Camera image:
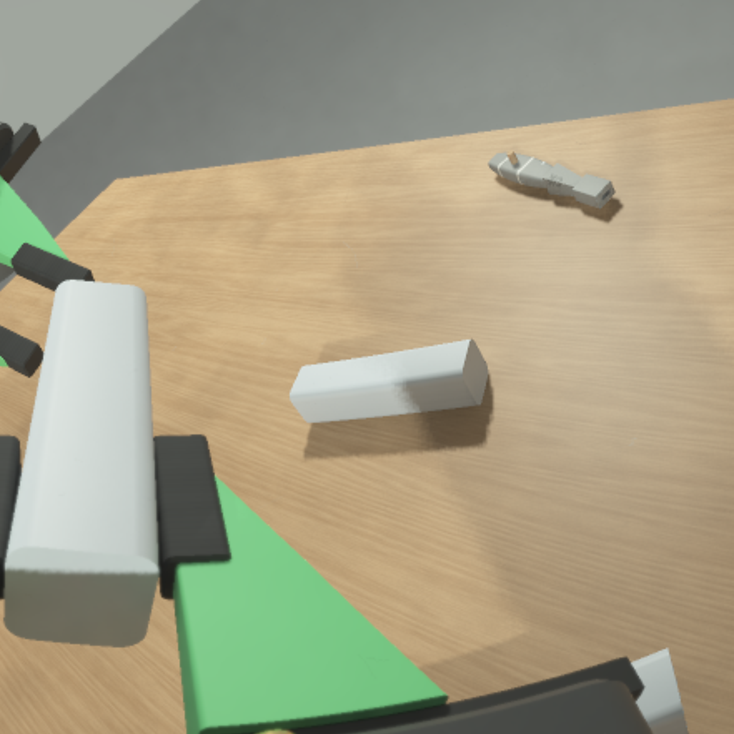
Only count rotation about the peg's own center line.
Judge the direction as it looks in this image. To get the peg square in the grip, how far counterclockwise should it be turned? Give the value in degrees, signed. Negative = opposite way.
5

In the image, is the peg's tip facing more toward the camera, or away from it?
Away
